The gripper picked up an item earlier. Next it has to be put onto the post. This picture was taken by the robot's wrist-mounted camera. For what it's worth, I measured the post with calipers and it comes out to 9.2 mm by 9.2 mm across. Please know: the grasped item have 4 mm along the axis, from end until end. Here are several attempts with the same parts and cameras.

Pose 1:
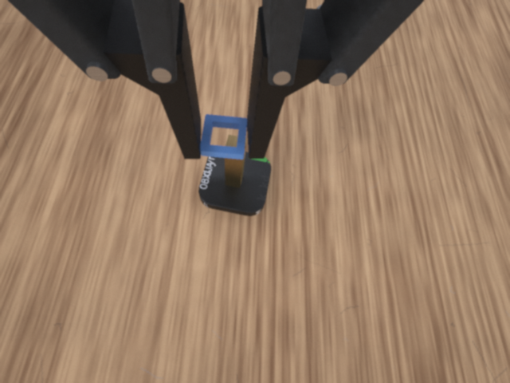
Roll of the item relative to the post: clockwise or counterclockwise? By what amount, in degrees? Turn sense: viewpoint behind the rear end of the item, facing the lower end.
Counterclockwise, 7 degrees
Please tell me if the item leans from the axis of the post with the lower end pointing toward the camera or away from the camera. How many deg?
Away, 1 degree
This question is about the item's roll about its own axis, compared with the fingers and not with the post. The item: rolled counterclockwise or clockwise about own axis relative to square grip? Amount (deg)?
Clockwise, 7 degrees
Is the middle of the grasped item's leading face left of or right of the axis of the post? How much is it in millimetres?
Left, 5.1 mm
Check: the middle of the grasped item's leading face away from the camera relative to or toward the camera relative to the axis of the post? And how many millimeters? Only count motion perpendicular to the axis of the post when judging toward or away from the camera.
Toward, 4.9 mm
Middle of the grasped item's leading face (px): (224, 139)
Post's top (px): (235, 144)
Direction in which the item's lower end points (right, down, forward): [-0.06, 0.37, 0.93]
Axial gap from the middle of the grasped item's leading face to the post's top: 11.1 mm

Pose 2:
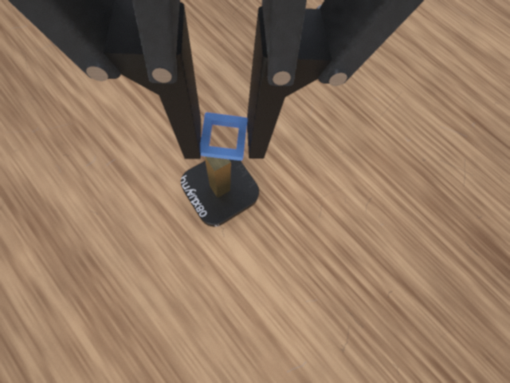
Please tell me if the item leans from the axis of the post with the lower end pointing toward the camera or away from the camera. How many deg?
Away, 8 degrees
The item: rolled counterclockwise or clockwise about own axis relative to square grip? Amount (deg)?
Clockwise, 8 degrees
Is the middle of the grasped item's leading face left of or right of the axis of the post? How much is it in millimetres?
Right, 3.4 mm
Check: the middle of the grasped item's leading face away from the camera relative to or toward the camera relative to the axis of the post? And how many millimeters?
Away, 2.0 mm
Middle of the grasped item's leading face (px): (224, 138)
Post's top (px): (217, 159)
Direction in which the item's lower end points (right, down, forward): [-0.09, 0.21, 0.97]
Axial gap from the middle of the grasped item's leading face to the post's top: 15.5 mm
